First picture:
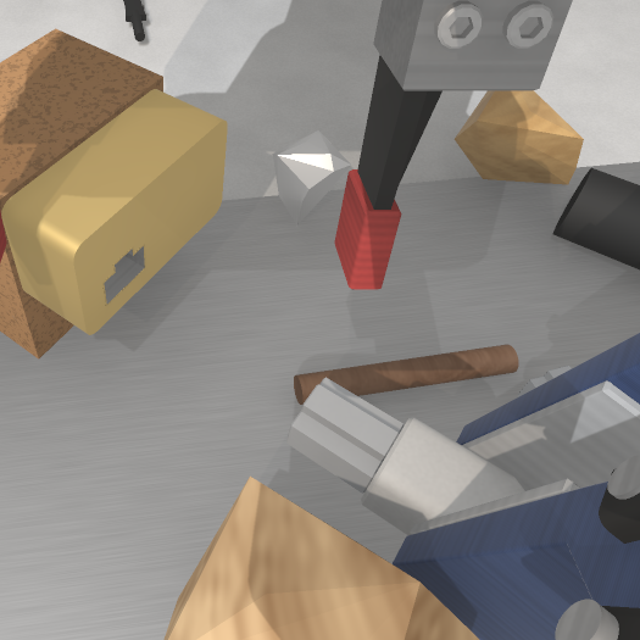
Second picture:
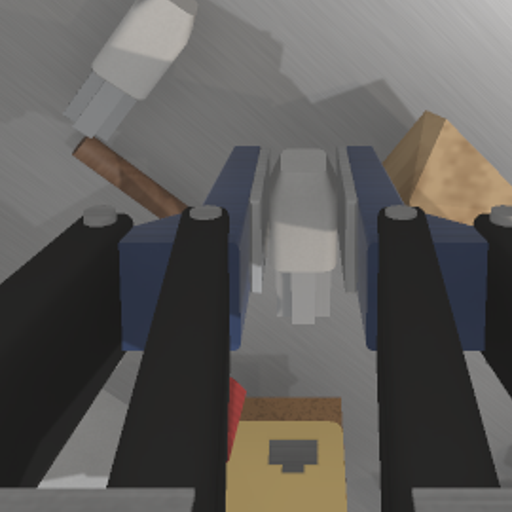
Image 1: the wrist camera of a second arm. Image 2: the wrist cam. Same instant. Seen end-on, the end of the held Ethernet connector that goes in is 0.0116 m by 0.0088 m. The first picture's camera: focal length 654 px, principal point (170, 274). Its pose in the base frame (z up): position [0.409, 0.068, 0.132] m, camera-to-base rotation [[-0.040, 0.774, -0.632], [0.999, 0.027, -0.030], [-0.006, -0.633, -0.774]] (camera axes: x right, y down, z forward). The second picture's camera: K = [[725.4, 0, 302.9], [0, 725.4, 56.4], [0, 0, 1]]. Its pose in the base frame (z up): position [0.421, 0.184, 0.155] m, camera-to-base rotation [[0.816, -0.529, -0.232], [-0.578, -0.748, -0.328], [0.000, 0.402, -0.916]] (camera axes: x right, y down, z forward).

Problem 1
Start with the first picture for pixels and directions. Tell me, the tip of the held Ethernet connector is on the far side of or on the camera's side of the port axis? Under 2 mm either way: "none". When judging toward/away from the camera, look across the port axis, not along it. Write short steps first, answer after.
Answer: The first picture: tip at (305, 409), port at (125, 275)
The second picture: tip at (303, 306), port at (293, 452)
Let g be the gap along the axis, d the offset away from the first picture's camera, and s the offset downward in the first picture
s ≈ 3.5 mm
In the first picture it looks 38.9 mm out along the axis: 0.9 g + 0.44 d - 0.01 s = 38.9
In the second picture it looks 2.5 mm across the axis (right is positive): -0.48 d + 0.88 s = 2.5
Solving: g = 42.7 mm, d = 1.2 mm
So: none

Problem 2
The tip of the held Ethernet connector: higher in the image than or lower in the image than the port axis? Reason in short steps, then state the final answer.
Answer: Tip at (305, 409), port at (125, 275)
Gap along the axis ≈ 42.8 mm
Pushed straight in, it lands at (118, 291)
Its miss has a component of 17.8 px down in the image
Scale that way ≈ 5.03 px/mm
Offset = 17.8 / 5.03 = 3.5 mm
So: Lower

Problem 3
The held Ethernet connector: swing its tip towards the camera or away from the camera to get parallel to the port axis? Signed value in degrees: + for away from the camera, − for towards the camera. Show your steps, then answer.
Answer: If it were straight, the held Ethernet connector would be seen about 83° from end-on
It's seen about 83° from end-on
Its back end leans 83 - 83 = 0°
So: 0
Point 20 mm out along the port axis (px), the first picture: (207, 325)
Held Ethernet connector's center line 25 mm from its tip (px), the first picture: (442, 495)
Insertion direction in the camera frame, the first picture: [-0.79, -0.47, 0.39]
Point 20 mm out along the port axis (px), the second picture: (292, 392)
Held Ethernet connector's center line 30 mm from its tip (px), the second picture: (303, 194)
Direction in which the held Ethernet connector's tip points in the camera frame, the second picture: [0.00, 0.92, 0.40]
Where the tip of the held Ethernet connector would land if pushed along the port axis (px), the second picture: (303, 441)

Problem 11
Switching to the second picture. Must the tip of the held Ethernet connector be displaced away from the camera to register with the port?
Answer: No

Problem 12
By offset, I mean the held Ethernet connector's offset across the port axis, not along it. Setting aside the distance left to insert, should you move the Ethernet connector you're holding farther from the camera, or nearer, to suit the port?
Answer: Nearer
